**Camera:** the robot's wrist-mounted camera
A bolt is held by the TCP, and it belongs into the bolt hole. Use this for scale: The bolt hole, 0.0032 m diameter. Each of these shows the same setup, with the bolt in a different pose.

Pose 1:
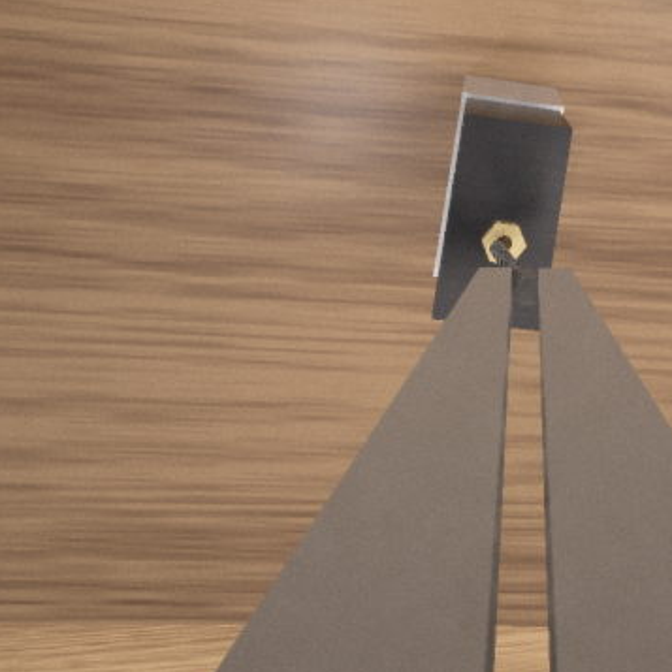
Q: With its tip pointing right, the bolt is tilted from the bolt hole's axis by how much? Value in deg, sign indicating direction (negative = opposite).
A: -16

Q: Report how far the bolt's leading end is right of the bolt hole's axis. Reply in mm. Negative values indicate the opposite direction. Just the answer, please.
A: -1.6

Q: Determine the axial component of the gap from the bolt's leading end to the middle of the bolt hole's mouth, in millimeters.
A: 2.1 mm

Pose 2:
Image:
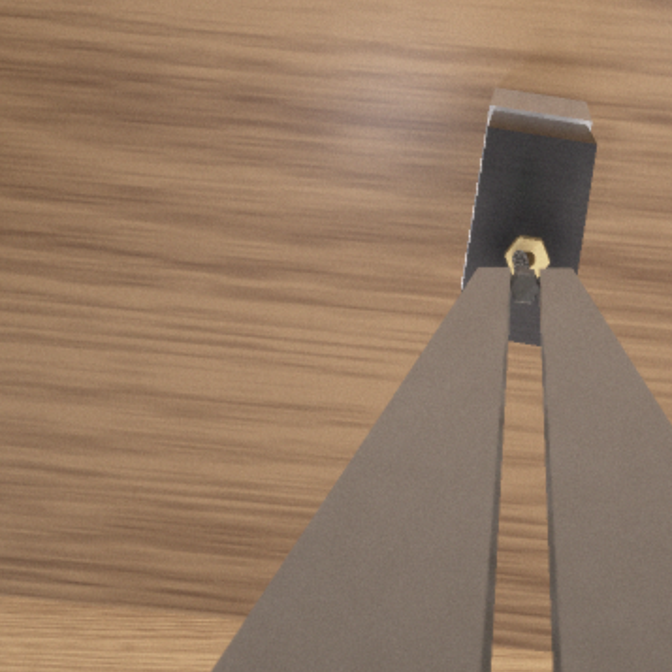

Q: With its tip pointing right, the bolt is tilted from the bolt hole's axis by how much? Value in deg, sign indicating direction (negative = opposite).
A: -4

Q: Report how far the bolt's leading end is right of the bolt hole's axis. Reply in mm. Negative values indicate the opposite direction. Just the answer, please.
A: -1.6

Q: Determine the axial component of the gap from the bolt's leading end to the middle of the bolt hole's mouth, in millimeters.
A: 0.7 mm

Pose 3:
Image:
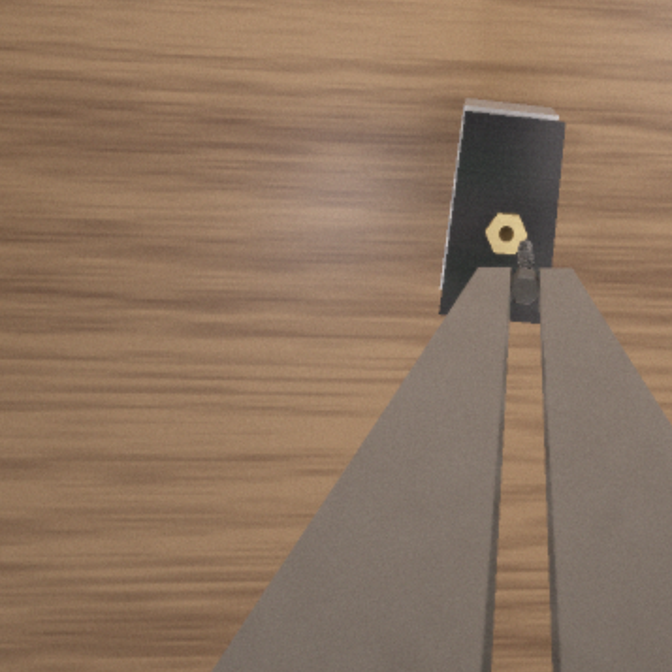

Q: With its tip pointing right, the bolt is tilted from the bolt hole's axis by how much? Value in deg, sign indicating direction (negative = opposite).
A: 5

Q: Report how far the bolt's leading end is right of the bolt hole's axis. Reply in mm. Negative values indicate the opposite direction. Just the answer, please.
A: 3.4

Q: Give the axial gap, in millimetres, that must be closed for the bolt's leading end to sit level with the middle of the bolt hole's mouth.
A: Hard to tell from nearly end-on: probably 3 to 17 mm. A side view would settle it.

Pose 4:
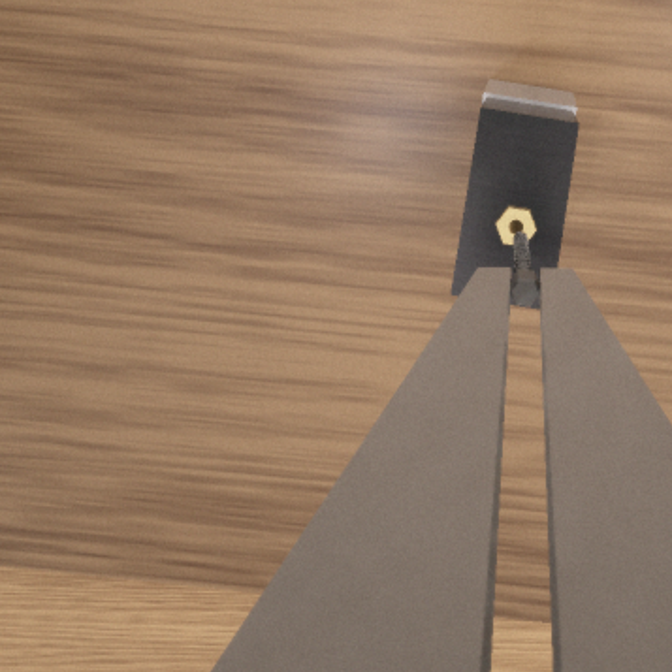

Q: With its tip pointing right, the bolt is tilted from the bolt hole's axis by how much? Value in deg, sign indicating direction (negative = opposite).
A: -4

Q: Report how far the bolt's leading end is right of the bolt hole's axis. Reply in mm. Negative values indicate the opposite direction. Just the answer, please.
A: 1.0

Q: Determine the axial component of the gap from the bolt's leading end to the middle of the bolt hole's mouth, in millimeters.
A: 12.5 mm

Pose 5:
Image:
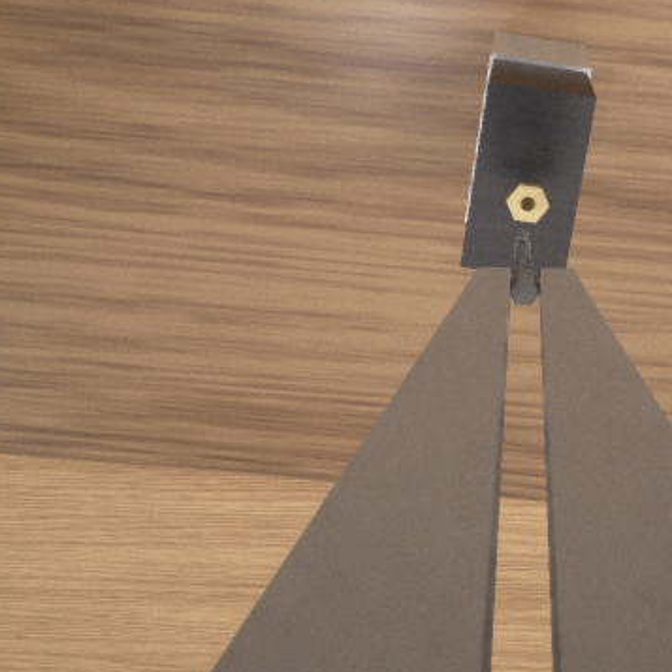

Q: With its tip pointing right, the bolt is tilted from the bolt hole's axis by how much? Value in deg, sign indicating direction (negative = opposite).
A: -2

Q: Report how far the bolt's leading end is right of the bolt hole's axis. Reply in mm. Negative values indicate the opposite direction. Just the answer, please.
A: -1.0

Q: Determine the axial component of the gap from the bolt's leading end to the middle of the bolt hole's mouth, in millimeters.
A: 6.4 mm

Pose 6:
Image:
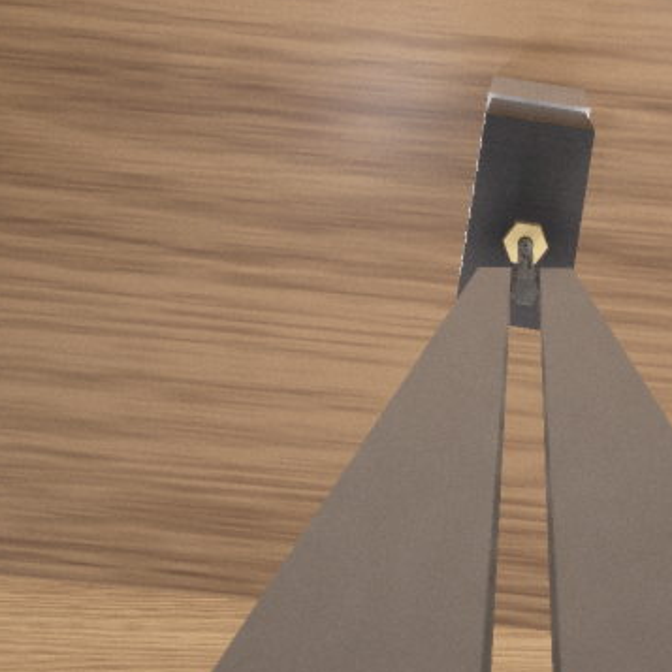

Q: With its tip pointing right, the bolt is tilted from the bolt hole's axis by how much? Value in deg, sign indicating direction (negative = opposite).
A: 0

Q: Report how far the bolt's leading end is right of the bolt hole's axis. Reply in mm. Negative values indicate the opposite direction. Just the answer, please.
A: 0.0

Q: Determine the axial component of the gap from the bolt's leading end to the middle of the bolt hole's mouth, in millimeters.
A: 1.2 mm

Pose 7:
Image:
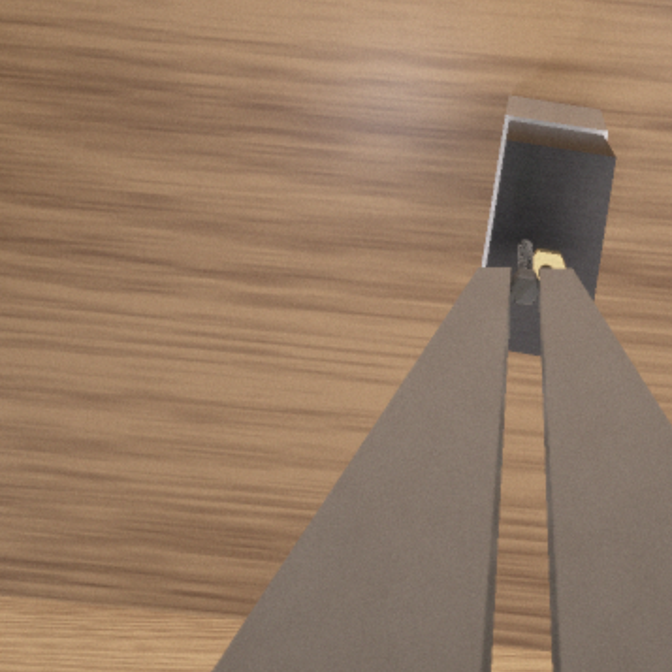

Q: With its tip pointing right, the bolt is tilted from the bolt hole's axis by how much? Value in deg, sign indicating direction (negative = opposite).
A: 0

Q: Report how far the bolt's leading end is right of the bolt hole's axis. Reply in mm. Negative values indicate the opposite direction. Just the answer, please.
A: -3.9

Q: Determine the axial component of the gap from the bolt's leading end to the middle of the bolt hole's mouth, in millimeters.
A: 0.2 mm

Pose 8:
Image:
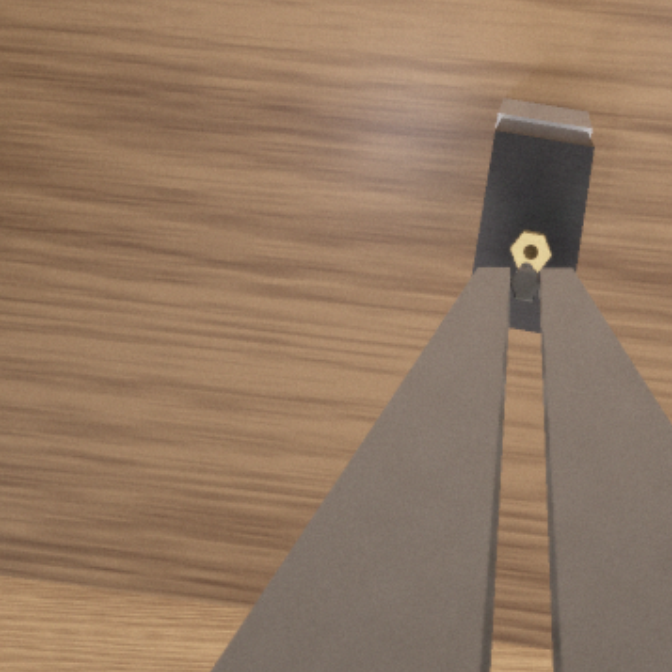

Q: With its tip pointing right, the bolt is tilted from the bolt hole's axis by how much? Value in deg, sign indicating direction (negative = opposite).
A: 0

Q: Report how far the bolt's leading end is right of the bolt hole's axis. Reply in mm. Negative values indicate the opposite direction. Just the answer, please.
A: -0.7

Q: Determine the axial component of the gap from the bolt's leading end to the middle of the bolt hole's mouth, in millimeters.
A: 12.1 mm
